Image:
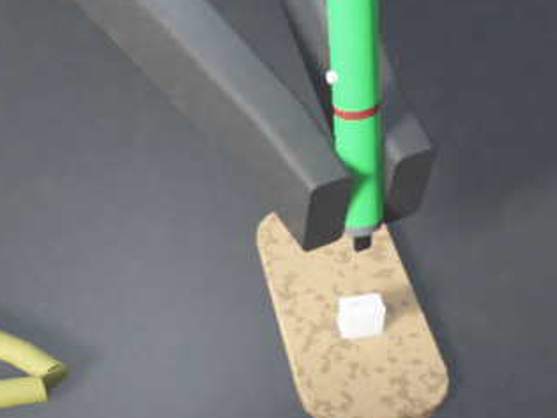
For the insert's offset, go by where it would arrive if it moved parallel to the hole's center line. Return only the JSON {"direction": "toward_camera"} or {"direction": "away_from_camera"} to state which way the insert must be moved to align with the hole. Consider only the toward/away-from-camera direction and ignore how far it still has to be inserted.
{"direction": "toward_camera"}

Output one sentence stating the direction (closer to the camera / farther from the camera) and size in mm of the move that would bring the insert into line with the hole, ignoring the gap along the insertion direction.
Move it 3.7 mm closer to the camera.

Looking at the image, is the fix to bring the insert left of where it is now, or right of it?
The fix is to bring it right.

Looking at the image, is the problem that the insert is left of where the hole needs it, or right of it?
It's left of it.

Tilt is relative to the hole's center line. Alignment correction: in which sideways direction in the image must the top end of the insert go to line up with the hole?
Right

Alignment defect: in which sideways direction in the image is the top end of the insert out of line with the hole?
Left

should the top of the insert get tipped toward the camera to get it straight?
yes

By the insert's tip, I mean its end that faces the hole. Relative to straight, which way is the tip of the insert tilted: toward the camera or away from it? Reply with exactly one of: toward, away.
toward

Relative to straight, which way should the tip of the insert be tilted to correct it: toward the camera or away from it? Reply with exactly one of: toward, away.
away
